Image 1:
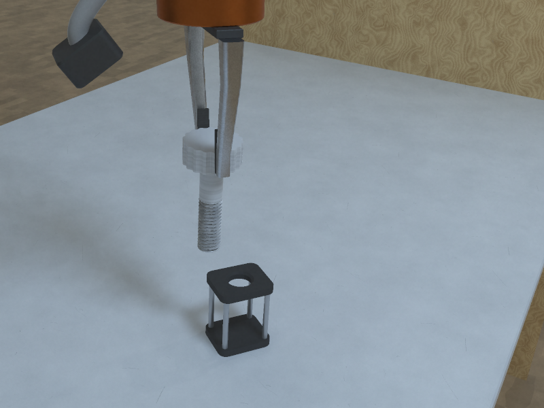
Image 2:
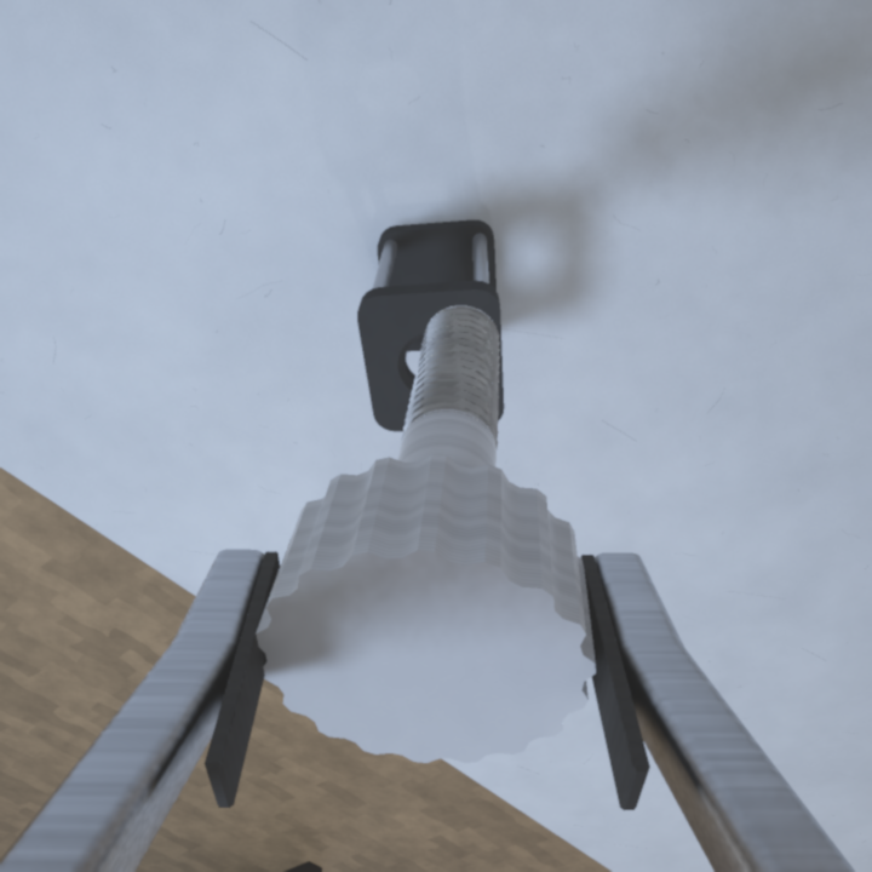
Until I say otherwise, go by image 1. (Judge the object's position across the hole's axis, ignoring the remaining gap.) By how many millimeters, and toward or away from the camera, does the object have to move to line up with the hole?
1 mm away from the camera.
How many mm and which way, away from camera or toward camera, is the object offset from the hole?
1 mm toward the camera.
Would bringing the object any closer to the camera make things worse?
Yes
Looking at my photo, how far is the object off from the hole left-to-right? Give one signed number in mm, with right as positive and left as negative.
-28 mm
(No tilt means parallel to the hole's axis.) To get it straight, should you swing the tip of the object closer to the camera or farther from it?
closer
